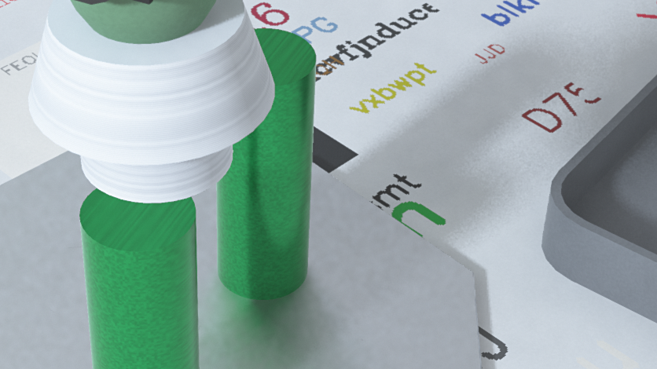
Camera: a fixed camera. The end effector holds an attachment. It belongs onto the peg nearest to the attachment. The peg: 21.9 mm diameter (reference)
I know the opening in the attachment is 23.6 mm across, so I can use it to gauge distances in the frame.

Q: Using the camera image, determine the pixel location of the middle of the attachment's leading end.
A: [157, 157]
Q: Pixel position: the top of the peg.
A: [137, 212]
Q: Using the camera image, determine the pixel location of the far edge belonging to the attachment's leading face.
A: [155, 114]
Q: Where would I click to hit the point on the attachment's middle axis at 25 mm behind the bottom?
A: [148, 35]
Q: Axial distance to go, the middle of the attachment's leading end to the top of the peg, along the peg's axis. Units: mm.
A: 23.7 mm
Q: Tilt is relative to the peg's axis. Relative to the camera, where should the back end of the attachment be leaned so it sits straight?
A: Toward the camera
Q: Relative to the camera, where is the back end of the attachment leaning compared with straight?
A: Away from the camera
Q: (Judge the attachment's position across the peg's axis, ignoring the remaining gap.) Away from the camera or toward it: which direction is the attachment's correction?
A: Away from the camera.
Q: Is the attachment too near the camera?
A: Yes
